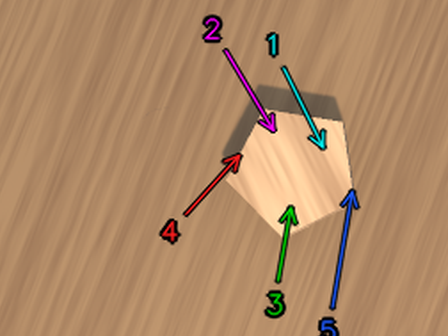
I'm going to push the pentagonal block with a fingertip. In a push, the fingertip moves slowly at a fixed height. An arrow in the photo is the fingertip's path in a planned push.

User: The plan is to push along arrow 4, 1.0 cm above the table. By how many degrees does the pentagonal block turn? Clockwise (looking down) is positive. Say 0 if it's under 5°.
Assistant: 22
